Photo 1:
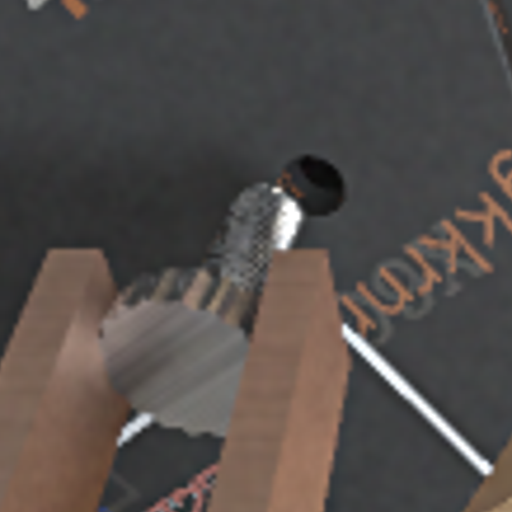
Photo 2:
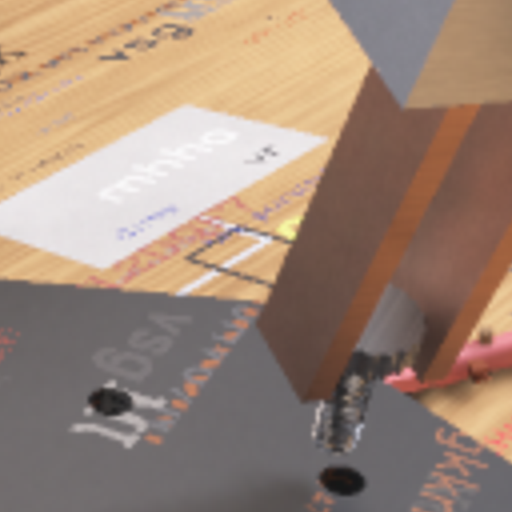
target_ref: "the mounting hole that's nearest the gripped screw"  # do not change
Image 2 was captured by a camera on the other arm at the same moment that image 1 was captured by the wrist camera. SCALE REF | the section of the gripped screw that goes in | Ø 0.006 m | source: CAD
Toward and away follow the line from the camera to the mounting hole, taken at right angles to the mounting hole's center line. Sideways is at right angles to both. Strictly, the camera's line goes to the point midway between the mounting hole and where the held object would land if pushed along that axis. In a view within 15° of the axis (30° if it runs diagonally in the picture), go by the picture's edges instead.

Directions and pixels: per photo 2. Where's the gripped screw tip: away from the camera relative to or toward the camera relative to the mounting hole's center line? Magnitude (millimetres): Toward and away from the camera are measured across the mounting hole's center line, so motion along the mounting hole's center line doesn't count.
0.5 mm toward
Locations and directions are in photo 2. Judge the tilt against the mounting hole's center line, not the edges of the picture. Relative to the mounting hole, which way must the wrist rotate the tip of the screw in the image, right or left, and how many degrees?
Right, 4 degrees
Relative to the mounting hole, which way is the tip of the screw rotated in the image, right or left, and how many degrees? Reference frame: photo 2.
Left, 4 degrees
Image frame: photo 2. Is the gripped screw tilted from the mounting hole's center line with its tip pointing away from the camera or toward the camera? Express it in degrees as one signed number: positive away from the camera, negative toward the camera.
6
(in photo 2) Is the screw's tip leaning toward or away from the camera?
It's leaning away from the camera.
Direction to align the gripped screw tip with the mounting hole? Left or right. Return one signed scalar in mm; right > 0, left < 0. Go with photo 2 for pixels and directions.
2.1
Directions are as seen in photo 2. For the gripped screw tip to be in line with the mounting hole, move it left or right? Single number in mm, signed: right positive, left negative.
2.1
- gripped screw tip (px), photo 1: (269, 210)
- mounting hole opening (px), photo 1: (313, 186)
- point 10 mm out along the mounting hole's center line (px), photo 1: (281, 236)
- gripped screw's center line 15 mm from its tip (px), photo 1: (214, 316)
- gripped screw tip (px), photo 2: (333, 439)
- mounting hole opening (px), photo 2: (342, 480)
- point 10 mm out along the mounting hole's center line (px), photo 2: (353, 421)
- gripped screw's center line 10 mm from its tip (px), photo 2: (349, 384)
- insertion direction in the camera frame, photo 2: [-0.10, 0.74, 0.66]
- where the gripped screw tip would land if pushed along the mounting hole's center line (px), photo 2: (326, 479)
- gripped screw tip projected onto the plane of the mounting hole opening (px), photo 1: (292, 177)
